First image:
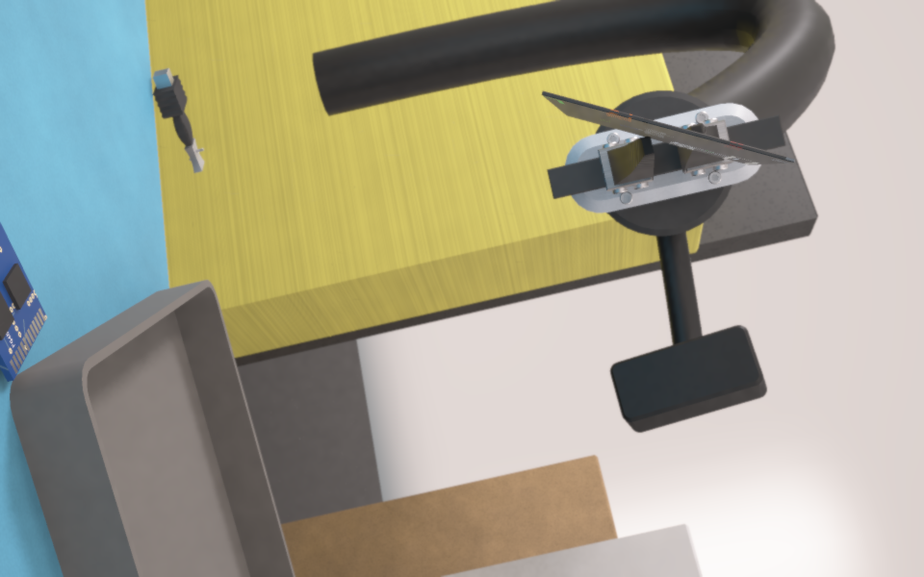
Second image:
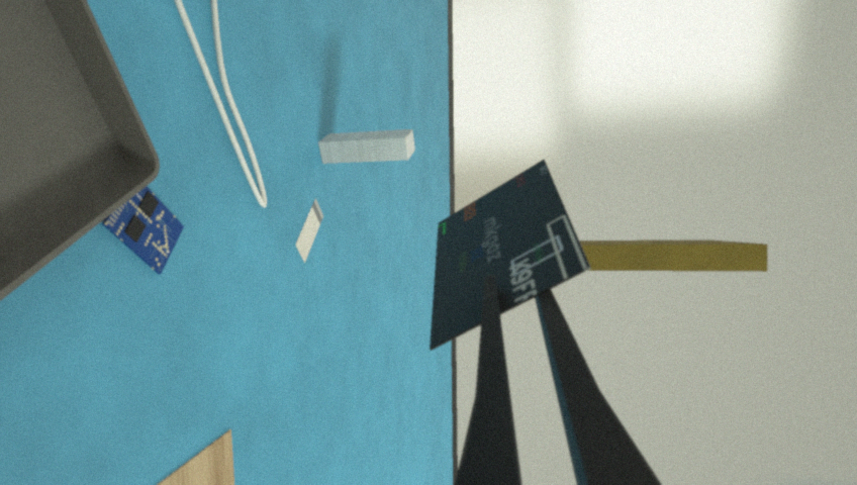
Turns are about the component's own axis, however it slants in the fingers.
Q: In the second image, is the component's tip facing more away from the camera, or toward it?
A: Away

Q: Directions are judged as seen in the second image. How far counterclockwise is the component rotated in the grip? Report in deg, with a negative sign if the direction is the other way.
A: 29
